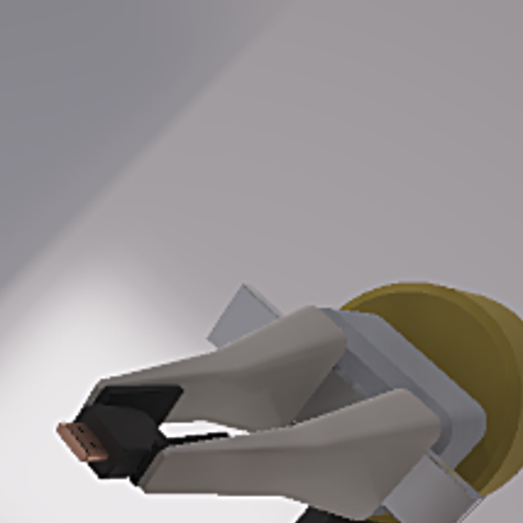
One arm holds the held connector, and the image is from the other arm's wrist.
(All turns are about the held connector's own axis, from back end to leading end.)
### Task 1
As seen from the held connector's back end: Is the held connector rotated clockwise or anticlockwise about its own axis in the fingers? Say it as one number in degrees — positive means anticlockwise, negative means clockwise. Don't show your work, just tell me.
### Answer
+5.4

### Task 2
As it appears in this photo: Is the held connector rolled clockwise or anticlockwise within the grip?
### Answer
clockwise
